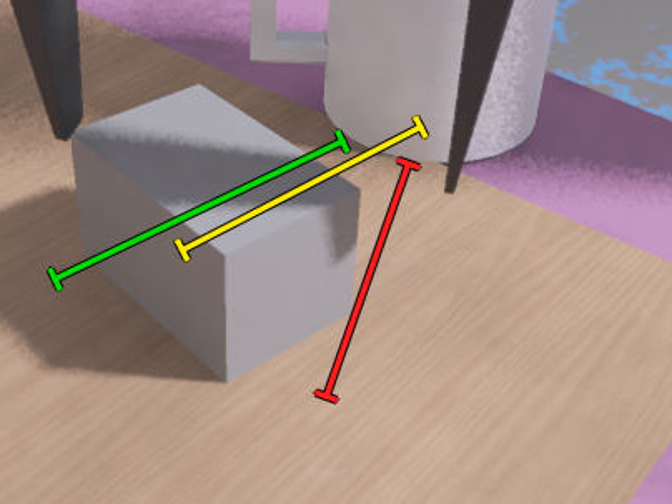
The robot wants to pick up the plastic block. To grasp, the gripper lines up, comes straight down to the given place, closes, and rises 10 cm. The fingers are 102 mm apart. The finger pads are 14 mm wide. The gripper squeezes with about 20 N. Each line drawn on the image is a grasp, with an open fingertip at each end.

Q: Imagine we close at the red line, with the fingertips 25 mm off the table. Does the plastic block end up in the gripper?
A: No.
